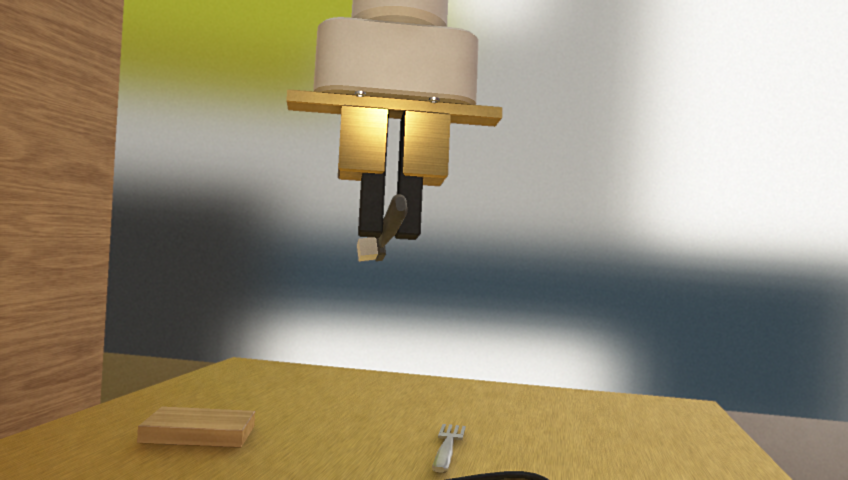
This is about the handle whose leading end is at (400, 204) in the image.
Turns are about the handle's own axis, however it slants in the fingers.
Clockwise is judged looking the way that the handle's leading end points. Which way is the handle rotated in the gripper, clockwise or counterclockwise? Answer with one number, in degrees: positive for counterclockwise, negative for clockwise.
-10
